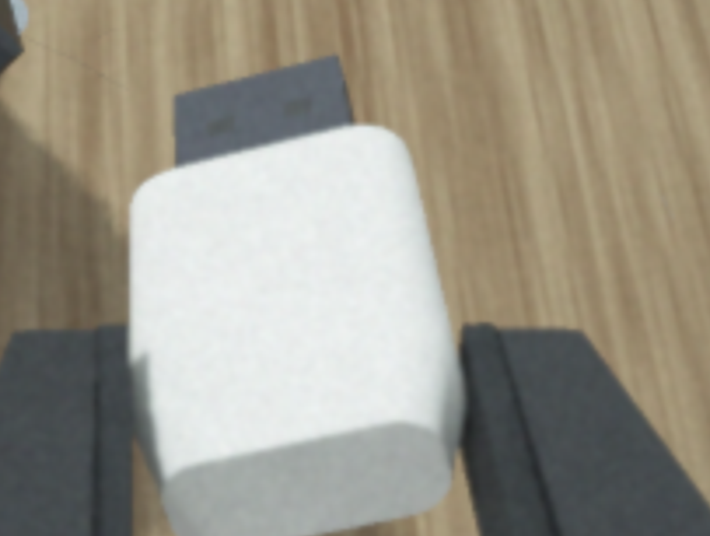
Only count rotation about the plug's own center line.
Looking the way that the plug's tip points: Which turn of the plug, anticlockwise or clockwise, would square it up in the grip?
Clockwise
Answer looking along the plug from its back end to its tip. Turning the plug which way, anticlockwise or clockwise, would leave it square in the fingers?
Clockwise
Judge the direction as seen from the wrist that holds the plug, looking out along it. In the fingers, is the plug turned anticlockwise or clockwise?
Anticlockwise
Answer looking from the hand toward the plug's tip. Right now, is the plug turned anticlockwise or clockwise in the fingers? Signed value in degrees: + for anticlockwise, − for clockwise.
+16
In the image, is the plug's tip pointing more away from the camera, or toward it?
Away
